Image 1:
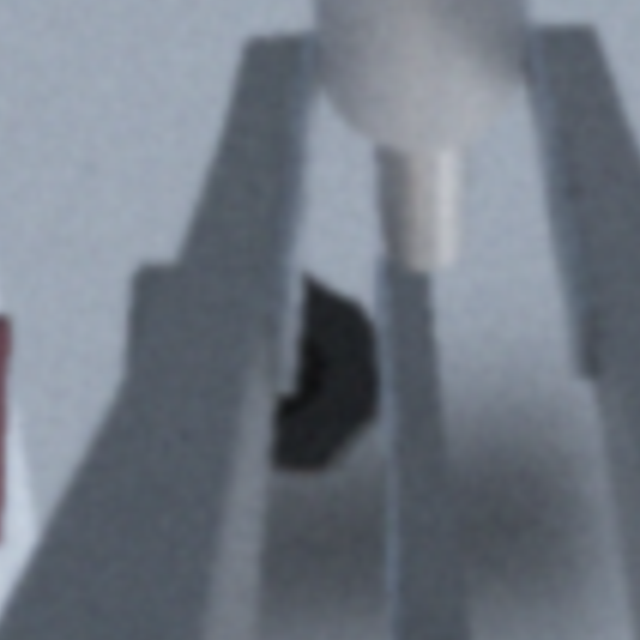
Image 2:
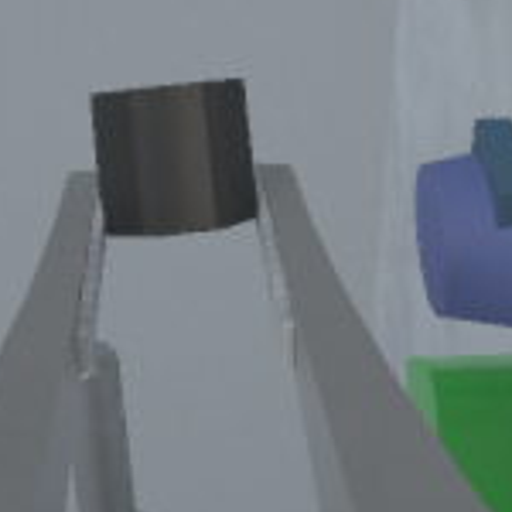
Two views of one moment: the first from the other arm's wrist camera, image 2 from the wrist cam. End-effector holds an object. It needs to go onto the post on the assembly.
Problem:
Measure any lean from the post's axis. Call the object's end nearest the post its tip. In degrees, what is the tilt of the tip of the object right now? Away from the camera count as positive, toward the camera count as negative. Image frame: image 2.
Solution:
-17.6°

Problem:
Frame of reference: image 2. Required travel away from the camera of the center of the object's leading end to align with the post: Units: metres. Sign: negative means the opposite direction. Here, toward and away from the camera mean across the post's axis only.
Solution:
0.005

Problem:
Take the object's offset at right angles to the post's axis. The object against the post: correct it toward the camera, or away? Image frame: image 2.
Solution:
away

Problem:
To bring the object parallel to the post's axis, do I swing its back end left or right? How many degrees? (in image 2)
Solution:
Left, 0.5 degrees
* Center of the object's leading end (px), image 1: x=282, y=370
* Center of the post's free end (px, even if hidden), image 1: x=424, y=236
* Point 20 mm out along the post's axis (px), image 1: x=425, y=332
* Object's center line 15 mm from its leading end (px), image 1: x=295, y=381
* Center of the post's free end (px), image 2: x=87, y=351
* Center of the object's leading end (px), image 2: x=181, y=225
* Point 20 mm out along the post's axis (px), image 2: x=69, y=199
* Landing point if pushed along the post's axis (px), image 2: x=194, y=359
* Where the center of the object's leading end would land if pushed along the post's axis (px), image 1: x=268, y=289

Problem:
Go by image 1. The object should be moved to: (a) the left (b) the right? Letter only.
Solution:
b
